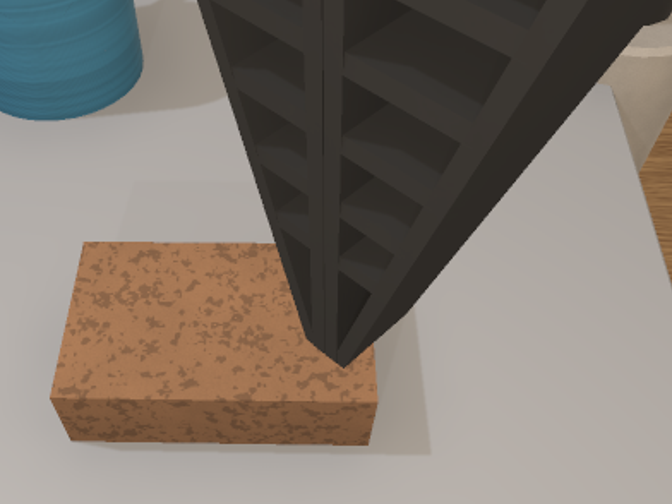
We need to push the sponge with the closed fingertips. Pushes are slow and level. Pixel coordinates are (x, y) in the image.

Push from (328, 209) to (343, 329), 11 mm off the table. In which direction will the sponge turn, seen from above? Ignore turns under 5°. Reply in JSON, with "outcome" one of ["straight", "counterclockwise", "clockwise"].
{"outcome": "clockwise"}
